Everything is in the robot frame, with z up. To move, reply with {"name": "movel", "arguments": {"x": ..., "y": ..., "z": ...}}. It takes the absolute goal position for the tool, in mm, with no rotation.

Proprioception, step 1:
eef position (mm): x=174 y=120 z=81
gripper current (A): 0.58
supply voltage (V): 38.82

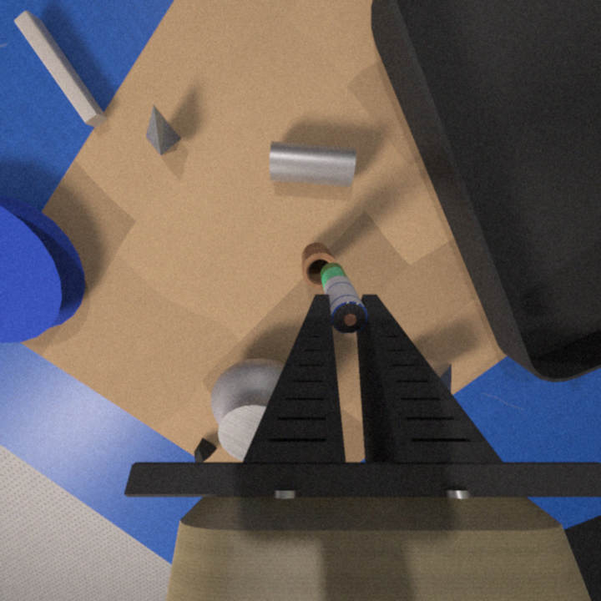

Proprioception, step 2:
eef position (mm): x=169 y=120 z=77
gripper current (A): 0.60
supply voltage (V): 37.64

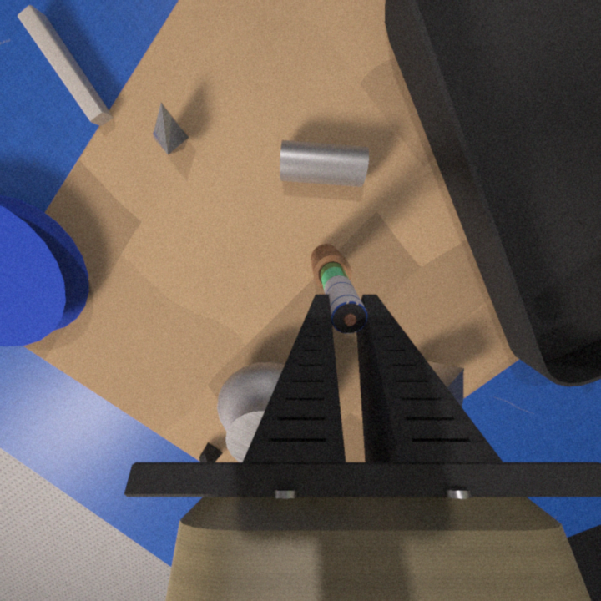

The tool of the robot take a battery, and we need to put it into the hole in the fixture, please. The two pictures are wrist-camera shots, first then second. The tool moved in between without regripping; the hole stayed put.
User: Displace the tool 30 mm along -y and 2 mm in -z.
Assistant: {"name": "movel", "arguments": {"x": 169, "y": 90, "z": 75}}

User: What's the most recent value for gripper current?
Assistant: 0.60 A
